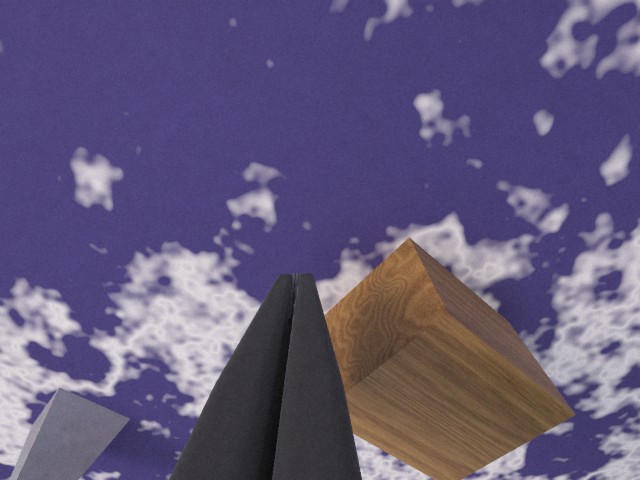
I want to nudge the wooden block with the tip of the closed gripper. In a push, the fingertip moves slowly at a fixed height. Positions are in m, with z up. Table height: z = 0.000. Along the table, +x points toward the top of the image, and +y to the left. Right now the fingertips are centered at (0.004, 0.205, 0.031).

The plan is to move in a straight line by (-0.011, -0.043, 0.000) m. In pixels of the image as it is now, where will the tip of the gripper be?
(449, 328)

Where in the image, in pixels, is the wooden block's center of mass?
(428, 361)

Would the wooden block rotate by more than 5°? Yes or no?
Yes

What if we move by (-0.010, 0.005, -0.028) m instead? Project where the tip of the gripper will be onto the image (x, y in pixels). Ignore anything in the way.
(287, 273)
